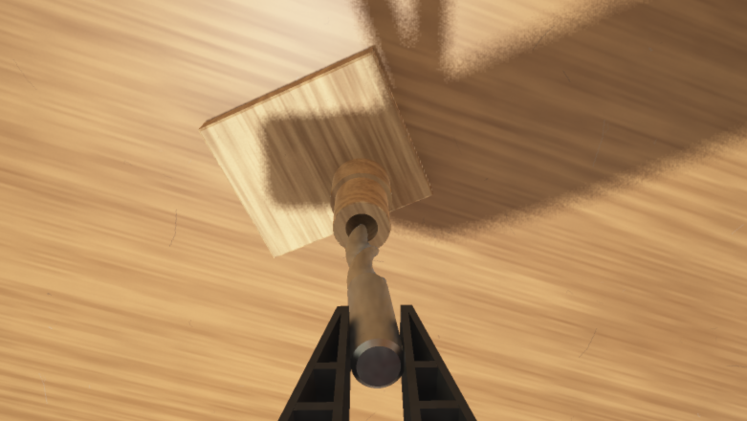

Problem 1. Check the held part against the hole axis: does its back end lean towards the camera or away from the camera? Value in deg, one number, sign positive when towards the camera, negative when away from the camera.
+12

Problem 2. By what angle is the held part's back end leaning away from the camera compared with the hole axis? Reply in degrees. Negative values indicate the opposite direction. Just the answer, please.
-12

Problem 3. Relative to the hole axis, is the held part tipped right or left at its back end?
Right

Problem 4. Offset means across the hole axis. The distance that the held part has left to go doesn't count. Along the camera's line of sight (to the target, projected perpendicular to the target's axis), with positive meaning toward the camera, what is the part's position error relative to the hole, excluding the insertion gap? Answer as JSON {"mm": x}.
{"mm": -1.9}
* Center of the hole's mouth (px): (361, 228)
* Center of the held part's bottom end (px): (360, 239)
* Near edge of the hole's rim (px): (361, 213)
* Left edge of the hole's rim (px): (345, 228)
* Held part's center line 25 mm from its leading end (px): (363, 260)
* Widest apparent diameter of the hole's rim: 33 px
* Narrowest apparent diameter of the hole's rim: 29 px
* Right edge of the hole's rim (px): (377, 228)
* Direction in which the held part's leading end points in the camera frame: [-0.06, -0.24, 0.97]
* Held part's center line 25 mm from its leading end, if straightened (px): (360, 274)
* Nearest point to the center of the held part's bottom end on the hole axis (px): (361, 234)
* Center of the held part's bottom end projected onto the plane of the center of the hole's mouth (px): (360, 232)
